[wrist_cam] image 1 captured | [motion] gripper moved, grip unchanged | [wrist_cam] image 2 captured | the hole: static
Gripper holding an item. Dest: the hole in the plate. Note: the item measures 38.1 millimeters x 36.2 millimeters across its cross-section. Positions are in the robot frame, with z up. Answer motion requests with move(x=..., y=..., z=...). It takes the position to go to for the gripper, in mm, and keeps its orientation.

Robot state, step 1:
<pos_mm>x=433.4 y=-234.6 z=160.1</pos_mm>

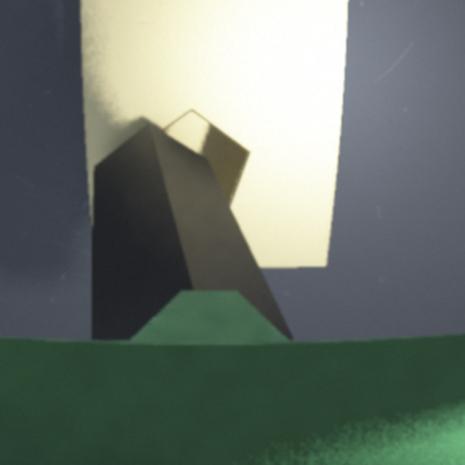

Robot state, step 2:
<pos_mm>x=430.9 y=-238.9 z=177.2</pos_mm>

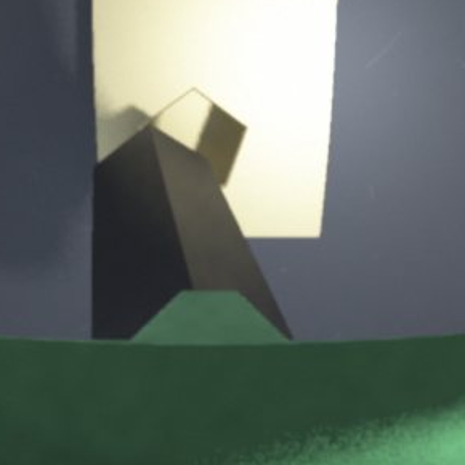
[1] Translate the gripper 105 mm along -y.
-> move(x=430.9, y=-343.9, z=177.2)
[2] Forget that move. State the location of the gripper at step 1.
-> x=433.4 y=-234.6 z=160.1
